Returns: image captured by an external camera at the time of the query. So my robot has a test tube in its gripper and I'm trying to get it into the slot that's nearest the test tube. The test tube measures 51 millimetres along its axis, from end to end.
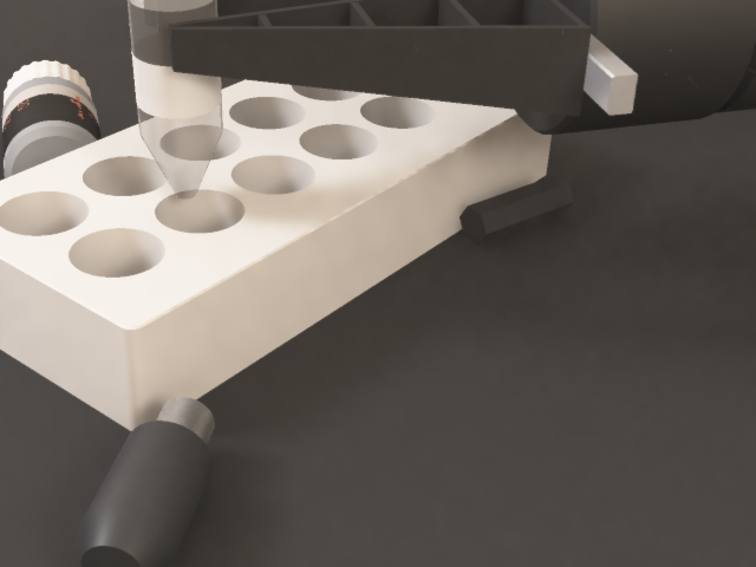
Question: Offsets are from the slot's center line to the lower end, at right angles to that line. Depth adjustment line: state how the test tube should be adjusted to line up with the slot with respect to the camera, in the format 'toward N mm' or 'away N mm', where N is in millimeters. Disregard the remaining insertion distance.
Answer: toward 6.1 mm

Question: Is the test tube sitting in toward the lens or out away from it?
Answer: out

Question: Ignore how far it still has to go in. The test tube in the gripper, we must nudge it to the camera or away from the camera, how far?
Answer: To the camera, 6.1 mm.

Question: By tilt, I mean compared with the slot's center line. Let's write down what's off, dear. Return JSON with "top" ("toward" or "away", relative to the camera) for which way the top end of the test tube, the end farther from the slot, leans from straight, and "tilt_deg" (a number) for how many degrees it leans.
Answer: {"top": "toward", "tilt_deg": 2}

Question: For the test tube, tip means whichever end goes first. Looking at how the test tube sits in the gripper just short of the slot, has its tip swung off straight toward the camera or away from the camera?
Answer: Its tip has swung 2° away from the camera.

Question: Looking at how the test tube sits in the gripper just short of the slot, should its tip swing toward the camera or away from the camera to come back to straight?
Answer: Its tip should swing 2° toward the camera.

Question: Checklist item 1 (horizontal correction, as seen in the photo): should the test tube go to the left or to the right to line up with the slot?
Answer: Right
